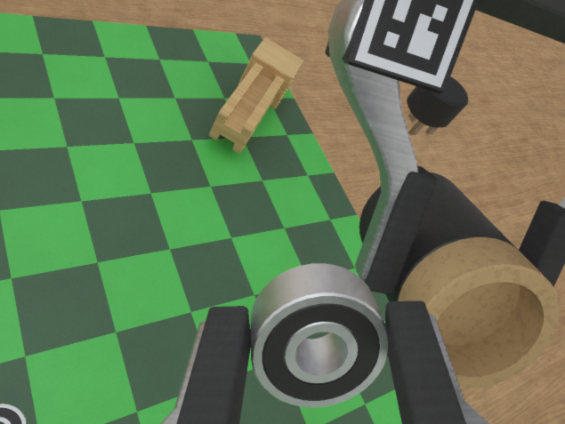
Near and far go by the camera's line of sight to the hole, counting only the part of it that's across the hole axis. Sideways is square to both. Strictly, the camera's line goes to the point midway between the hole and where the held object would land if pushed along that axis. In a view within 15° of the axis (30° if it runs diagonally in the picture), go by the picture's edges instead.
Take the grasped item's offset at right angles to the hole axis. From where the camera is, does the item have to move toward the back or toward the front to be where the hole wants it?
back
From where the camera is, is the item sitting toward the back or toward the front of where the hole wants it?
front
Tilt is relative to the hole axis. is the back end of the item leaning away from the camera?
no
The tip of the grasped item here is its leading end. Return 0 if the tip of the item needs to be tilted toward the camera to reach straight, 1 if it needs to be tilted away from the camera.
0
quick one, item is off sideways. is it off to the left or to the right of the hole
to the left
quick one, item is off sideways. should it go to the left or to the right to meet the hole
to the right
